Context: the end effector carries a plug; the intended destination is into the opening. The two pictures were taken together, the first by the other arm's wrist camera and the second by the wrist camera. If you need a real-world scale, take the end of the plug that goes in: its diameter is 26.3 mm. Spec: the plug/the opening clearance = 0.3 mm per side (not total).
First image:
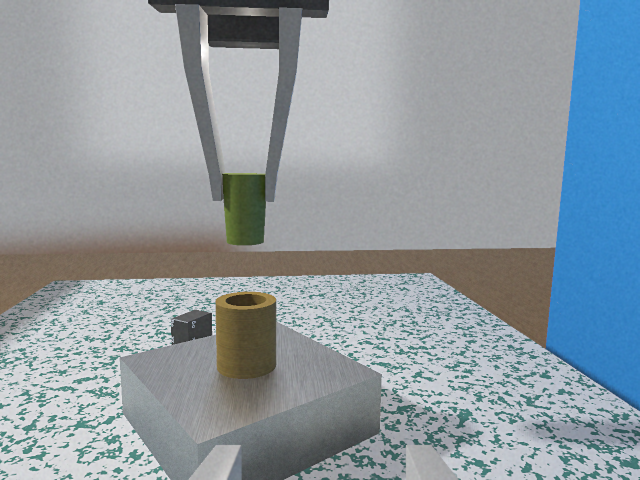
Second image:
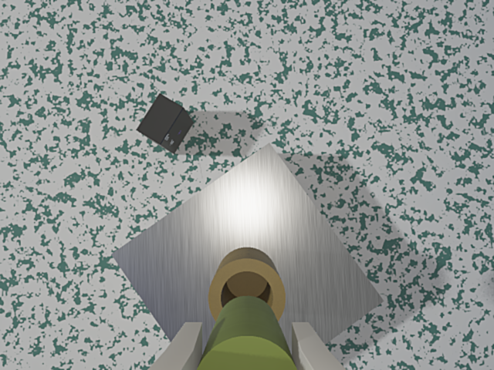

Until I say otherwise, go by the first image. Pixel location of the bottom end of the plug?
[245, 242]
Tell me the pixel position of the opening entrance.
[246, 299]
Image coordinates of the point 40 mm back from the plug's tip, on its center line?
[244, 179]
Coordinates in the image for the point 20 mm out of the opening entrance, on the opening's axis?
[245, 270]
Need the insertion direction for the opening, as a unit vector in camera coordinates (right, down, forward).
[-0.02, 0.99, 0.17]
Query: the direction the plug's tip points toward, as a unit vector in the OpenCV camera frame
[-0.02, 0.99, 0.17]
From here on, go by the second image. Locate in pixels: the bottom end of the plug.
[246, 326]
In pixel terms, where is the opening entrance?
[246, 297]
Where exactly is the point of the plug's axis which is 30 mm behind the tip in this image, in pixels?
[246, 364]
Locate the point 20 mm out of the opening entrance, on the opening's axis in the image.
[246, 310]
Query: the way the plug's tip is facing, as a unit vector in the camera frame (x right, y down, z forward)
[0.00, 0.06, 1.00]
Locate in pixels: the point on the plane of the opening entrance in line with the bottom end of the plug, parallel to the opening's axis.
[246, 297]
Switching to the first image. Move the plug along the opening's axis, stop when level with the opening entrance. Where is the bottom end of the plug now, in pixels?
[246, 299]
